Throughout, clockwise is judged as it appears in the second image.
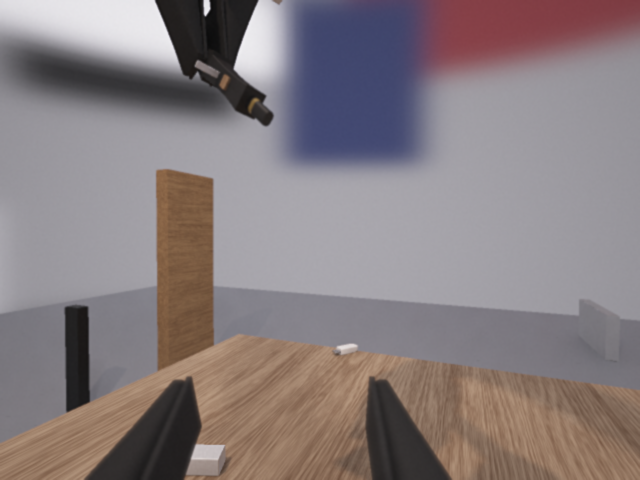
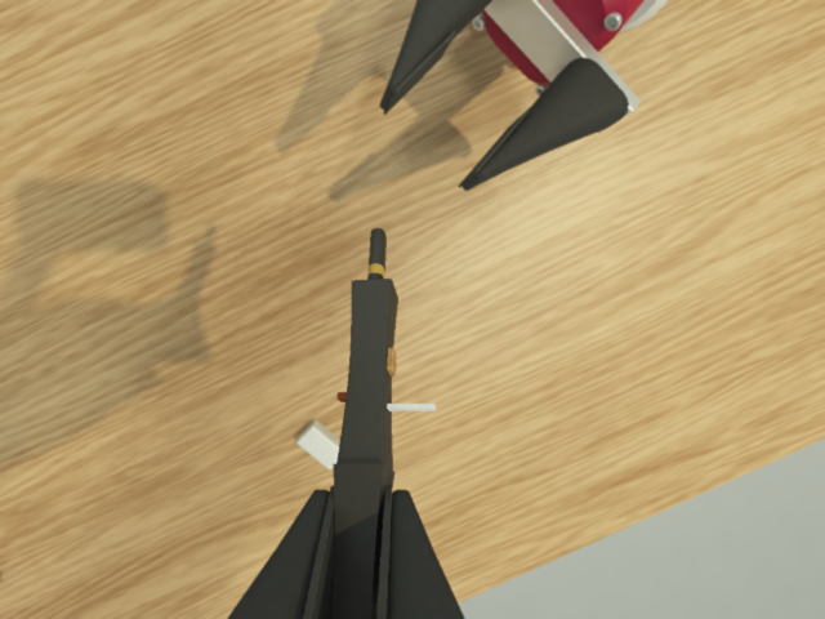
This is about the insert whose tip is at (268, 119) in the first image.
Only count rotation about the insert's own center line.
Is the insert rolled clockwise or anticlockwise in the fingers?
Anticlockwise

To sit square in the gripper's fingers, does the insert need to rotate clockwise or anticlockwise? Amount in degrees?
Clockwise, 7 deg
